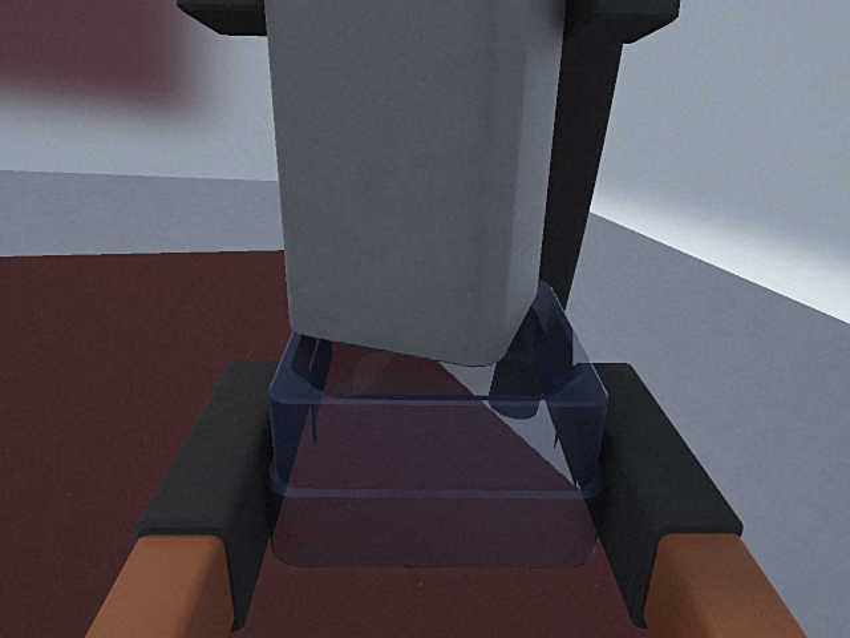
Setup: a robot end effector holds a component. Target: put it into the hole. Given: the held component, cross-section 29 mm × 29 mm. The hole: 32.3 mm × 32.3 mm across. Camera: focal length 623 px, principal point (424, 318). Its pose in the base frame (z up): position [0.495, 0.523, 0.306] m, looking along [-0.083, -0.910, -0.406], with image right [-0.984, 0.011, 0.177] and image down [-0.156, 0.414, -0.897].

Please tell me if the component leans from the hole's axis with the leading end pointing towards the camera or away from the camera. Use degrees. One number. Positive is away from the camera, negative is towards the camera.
0
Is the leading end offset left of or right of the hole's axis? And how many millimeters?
Left, 2.0 mm
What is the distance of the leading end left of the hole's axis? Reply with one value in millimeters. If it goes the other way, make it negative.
2.0
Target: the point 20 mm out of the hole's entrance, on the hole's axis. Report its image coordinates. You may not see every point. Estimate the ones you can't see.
(439, 184)
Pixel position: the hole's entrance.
(435, 326)
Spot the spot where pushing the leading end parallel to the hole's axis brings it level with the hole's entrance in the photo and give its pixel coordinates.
(421, 319)
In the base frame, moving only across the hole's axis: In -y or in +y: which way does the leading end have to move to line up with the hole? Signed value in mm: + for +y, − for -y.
2.3
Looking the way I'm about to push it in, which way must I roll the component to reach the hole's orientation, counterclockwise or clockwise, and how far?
Counterclockwise, 21°.
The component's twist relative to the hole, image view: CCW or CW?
CW
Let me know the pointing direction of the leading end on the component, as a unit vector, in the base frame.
[-0.16, -0.01, -0.99]
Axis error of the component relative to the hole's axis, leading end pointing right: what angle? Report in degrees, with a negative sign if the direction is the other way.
0
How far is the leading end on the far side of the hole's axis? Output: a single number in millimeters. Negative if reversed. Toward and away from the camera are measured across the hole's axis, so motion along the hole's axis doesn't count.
2.3
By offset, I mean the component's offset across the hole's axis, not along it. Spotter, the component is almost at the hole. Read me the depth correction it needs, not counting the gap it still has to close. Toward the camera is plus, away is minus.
+2.3 mm
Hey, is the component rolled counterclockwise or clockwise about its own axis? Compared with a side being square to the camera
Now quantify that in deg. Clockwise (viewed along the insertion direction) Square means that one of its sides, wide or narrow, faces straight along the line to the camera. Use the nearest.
Clockwise, 20°
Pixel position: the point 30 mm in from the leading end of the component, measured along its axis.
(425, 84)
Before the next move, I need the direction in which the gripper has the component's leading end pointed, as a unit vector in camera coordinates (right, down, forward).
[-0.02, 0.91, 0.42]
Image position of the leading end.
(421, 308)
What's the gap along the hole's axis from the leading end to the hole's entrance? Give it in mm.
1.7 mm
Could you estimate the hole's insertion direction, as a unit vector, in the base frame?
[-0.16, -0.01, -0.99]
